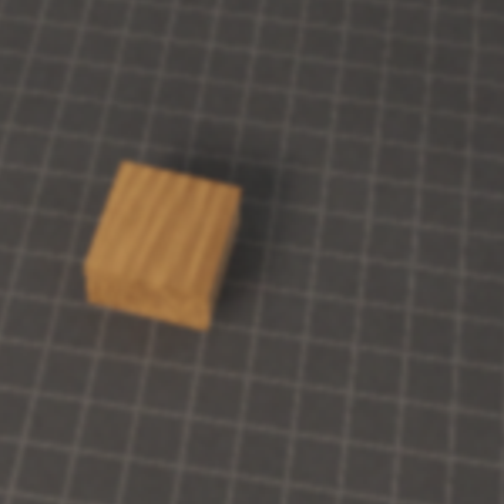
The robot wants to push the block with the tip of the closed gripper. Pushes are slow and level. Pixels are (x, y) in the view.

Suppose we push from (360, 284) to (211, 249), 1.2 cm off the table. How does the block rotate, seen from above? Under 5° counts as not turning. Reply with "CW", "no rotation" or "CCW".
no rotation
